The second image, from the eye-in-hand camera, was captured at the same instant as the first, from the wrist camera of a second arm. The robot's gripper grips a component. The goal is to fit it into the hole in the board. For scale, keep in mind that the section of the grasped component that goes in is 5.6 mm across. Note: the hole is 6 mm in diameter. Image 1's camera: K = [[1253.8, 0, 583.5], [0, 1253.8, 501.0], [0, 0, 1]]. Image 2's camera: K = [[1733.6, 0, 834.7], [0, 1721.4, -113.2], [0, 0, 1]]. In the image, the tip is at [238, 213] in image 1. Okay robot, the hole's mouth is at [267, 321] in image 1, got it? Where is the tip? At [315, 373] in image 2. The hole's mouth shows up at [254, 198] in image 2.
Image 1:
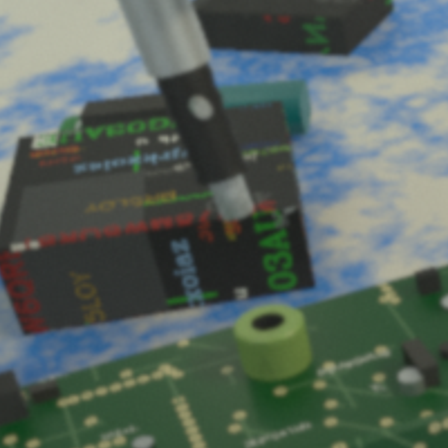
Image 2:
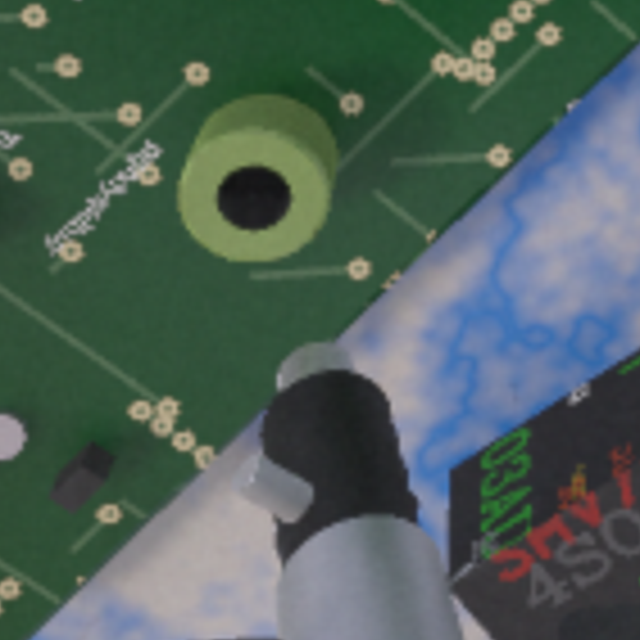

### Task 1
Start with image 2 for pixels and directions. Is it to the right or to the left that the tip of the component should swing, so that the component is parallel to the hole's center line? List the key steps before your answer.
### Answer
Tip at [315, 373]
20 mm back along its center line: [349, 535]
If it were straight, that would be at [286, 533]
The difference has a component of 62.0 px to the right
At about 15.71 px/mm, that's 62.0 / 15.71 = 3.9 mm
Its rear end leans asin(3.9 / 20) = 11° that way, so its tip points to the left
So: right
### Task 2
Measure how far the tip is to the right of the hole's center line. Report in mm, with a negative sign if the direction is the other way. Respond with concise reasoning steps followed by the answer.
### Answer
Tip at [315, 373], hole at [254, 198]
Gap along the axis ≈ 16.2 mm
Pushed straight in, it lands at [333, 274]
Its miss has a component of 95.0 px to the right
Scale that way ≈ 12.35 px/mm
Offset = 95.0 / 12.35 = 7.7 mm
So: 7.7
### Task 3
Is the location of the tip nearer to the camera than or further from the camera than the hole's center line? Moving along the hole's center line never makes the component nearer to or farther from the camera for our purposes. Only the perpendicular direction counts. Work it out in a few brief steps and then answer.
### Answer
Image 2: tip at [315, 373], hole at [254, 198]
Image 1: tip at [238, 213], hole at [267, 321]
Let g be the gap along the axis, d the offset away from image 2's camera, and s the offset to the right in image 2
s ≈ 7.7 mm
In image 2 it looks 11.7 mm out along the axis: 0.43 g + 0.9 d - 0.05 s = 11.7
In image 1 it looks 18.8 mm out along the axis: 0.86 g + 0.32 d + 0.39 s = 18.8
Solving: g = 16.3 mm, d = 5.7 mm
So: further
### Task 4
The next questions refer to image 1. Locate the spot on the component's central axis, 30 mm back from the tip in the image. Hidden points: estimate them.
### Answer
[168, 36]
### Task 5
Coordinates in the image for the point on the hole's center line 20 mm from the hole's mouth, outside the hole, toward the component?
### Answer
[241, 217]
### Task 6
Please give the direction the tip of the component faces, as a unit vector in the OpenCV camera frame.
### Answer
[0.22, 0.80, 0.55]
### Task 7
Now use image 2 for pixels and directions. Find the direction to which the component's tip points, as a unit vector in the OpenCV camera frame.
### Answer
[-0.37, -0.29, 0.88]
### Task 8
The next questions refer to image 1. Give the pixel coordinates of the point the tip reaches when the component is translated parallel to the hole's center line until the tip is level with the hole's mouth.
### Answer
[258, 295]
